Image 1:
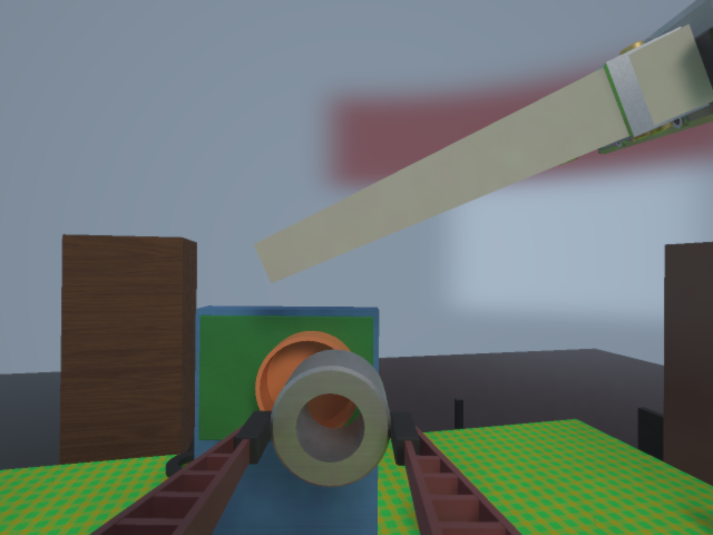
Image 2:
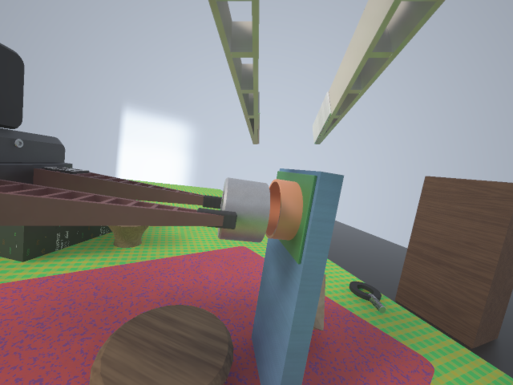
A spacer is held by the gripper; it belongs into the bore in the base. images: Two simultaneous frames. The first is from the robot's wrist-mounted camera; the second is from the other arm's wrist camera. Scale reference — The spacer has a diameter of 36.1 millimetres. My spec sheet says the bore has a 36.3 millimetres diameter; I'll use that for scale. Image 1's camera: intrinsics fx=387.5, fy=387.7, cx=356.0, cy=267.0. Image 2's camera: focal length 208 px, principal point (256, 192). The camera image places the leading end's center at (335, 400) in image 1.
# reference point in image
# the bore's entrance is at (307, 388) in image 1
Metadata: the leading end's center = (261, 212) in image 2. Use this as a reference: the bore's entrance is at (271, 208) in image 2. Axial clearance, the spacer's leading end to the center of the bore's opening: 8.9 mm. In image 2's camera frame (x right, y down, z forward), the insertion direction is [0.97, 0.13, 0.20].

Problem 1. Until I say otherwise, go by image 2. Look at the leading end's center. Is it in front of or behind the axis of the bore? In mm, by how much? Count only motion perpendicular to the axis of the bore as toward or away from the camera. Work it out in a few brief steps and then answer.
Image 2: leading end at (261, 212), bore at (271, 208)
Image 1: leading end at (335, 400), bore at (307, 388)
Let g be the gap along the axis, d the offset away from image 2's camera, and s the offset downward in image 2
s ≈ 3.3 mm
In image 2 it looks 5.6 mm out along the axis: 0.96 g + 0.28 d = 5.6
In image 1 it looks 10.7 mm across the axis (right is positive): -0.84 d + 0.54 s = 10.7
Solving: g = 8.9 mm, d = -10.6 mm
So: 10.6 mm in front
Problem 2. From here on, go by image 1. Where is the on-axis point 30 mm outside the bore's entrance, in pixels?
(295, 419)
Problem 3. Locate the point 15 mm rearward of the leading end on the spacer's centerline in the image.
(332, 415)
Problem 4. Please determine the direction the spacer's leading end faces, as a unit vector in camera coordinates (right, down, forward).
[0.00, 0.00, 1.00]
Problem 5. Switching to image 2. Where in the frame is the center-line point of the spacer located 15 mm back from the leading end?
(237, 209)
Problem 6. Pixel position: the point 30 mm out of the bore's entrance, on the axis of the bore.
(226, 202)
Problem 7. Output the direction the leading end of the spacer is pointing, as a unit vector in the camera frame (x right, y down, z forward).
[0.97, 0.13, 0.19]
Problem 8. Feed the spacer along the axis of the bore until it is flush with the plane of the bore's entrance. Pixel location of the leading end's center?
(275, 213)
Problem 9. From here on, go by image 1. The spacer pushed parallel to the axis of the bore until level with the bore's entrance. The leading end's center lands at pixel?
(336, 392)
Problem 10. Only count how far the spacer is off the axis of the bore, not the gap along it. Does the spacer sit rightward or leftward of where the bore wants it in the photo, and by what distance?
Rightward, 10.9 mm
